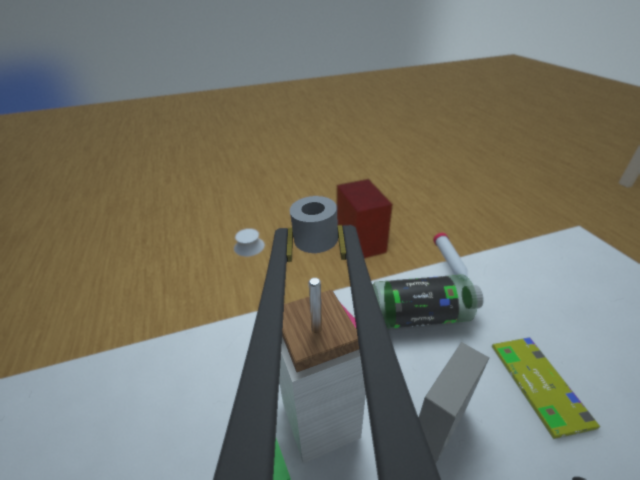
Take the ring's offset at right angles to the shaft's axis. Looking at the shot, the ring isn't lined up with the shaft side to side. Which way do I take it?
Left
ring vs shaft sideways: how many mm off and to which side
1.8 mm, right
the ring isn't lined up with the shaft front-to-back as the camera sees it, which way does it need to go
back, away from the camera
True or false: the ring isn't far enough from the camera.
True
